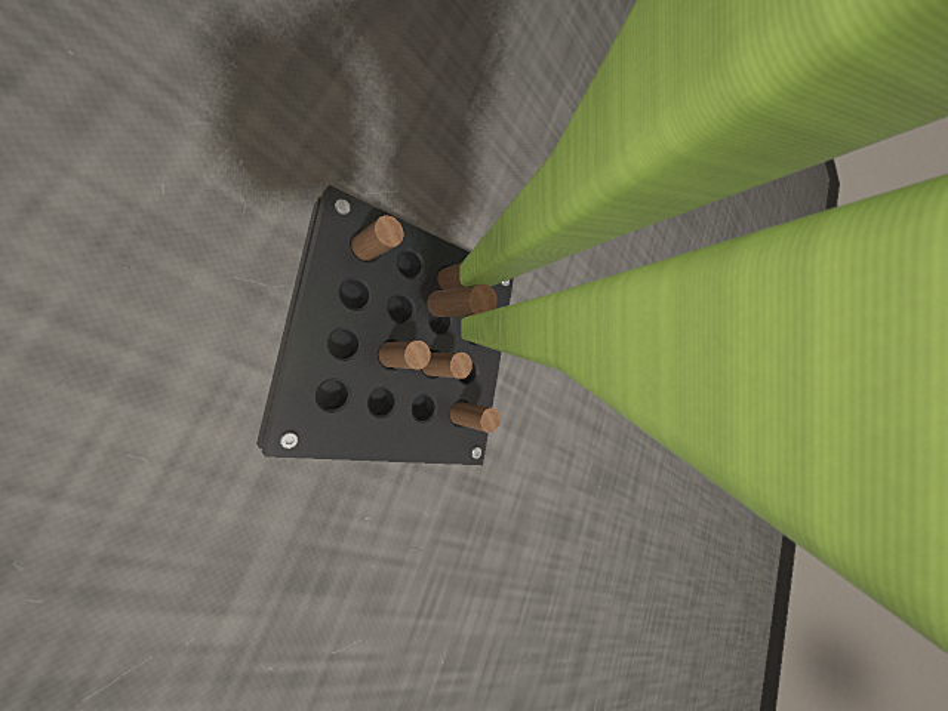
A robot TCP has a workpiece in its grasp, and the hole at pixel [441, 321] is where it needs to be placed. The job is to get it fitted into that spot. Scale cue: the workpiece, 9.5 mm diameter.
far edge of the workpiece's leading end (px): [451, 302]
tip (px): [439, 303]
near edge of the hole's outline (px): [430, 323]
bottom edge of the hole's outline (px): [443, 333]
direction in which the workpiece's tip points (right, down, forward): [-0.49, -0.10, 0.87]
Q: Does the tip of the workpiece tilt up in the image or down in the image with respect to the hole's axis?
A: up
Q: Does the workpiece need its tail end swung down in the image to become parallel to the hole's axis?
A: no
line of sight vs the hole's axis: 32°
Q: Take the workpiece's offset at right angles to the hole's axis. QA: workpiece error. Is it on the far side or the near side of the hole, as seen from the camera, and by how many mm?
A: Near side, 7.2 mm
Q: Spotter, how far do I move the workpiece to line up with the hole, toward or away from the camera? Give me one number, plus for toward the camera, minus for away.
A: -7.2 mm
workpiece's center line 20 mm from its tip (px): [464, 302]
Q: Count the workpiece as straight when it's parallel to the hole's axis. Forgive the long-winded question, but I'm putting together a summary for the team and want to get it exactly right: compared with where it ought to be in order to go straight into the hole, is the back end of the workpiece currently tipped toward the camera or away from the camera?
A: Toward
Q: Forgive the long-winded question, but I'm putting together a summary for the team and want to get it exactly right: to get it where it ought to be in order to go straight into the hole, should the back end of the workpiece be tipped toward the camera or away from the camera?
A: Away
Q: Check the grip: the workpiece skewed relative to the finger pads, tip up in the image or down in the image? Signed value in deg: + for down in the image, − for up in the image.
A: -5
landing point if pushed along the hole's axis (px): [422, 307]
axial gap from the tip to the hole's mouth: 12.3 mm
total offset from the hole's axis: 9.8 mm
